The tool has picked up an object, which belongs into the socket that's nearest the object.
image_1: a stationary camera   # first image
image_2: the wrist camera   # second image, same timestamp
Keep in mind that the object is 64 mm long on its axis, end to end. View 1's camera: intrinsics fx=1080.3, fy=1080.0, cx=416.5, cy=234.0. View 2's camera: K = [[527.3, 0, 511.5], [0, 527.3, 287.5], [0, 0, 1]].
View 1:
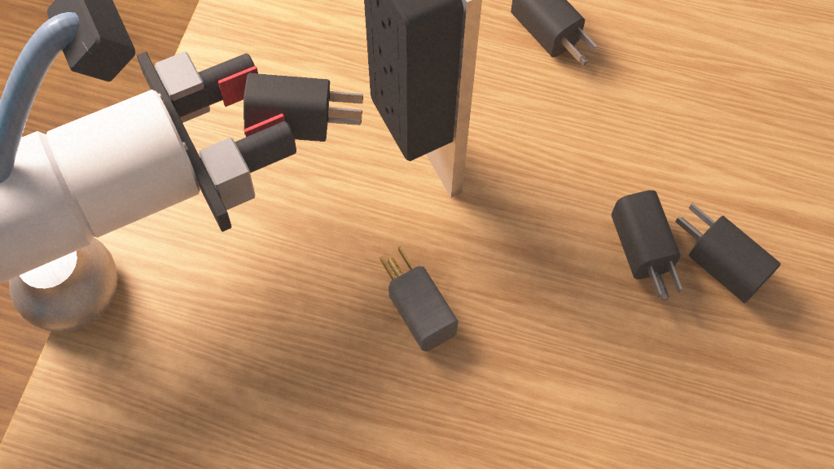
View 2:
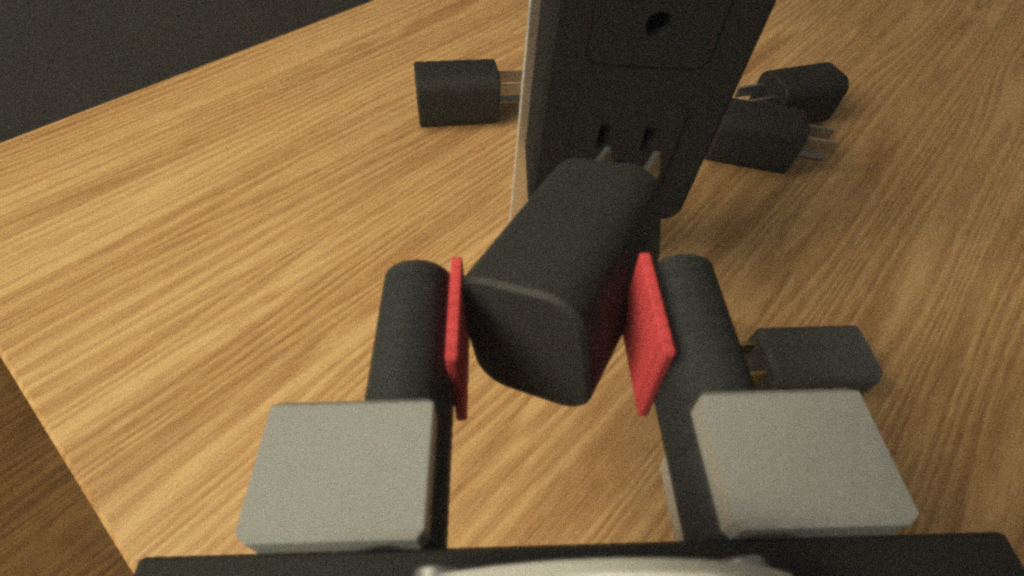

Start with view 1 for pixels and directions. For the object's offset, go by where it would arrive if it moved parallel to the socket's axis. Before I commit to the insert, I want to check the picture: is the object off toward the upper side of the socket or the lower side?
It's off toward the upper side in the picture.
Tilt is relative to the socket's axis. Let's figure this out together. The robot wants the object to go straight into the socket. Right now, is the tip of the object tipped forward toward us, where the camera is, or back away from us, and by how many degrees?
Forward toward us, 10 degrees.
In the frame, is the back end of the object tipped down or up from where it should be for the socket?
up
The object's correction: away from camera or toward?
Away from the camera.
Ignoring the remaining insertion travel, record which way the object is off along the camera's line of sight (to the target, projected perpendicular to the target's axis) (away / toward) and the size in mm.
Toward, 4.1 mm
